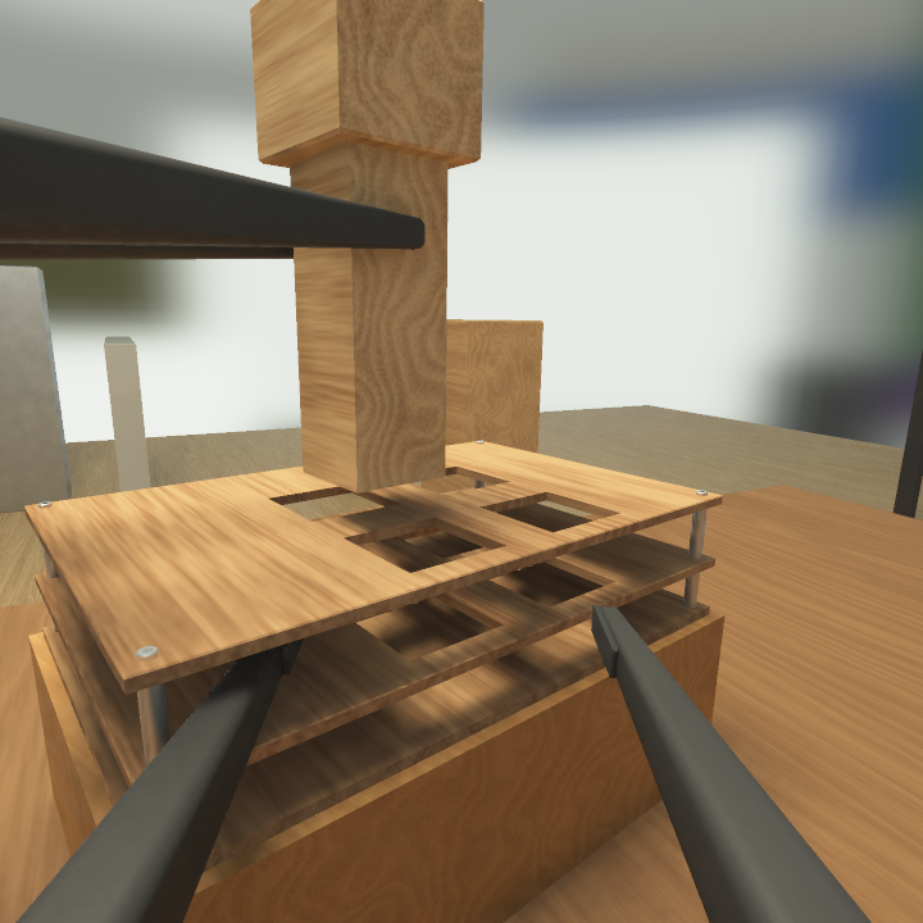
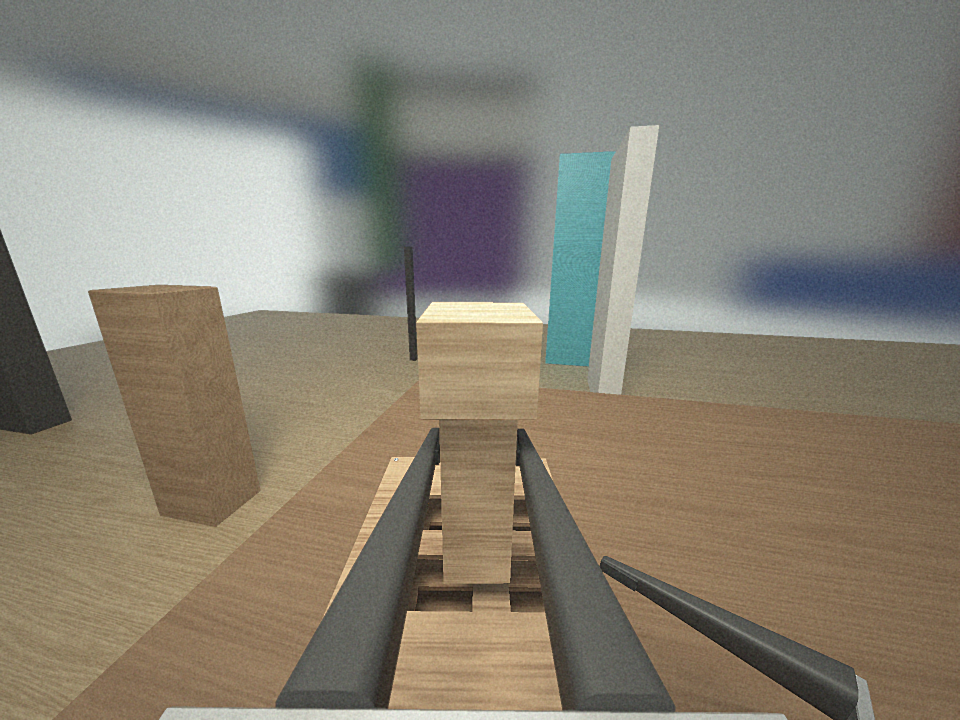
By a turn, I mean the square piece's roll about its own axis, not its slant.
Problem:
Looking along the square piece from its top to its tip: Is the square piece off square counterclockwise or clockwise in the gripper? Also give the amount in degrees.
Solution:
counterclockwise, 1.2 degrees
